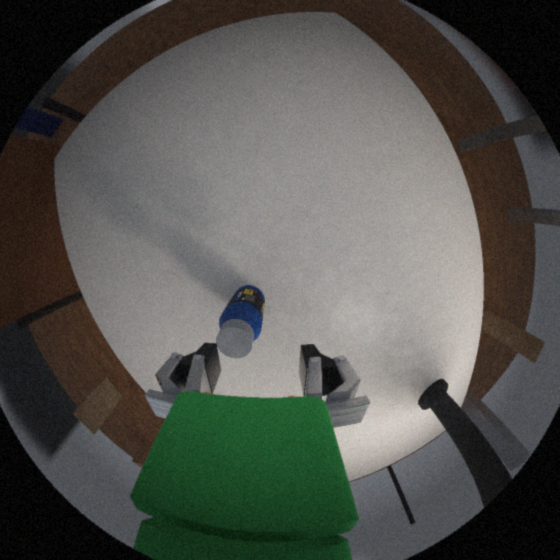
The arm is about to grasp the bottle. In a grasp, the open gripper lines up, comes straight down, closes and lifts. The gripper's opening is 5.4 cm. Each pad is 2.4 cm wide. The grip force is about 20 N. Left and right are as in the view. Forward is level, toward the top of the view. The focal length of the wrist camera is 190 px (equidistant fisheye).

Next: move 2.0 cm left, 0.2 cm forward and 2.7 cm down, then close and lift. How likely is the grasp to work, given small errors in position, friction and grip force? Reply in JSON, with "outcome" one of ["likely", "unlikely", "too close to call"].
{"outcome": "likely"}

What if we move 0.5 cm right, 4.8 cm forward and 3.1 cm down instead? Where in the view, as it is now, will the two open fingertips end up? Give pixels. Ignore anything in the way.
(228, 277) and (302, 277)

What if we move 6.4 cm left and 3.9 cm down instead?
(166, 327) and (219, 331)

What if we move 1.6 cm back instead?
(222, 374) and (298, 376)

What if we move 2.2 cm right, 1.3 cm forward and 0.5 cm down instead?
(250, 339) and (331, 337)

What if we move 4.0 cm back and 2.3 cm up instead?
(222, 419) and (300, 421)

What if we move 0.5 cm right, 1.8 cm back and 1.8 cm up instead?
(225, 395) and (309, 395)

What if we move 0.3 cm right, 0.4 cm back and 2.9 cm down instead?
(232, 340) and (298, 341)

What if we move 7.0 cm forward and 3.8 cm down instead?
(223, 247) and (295, 247)
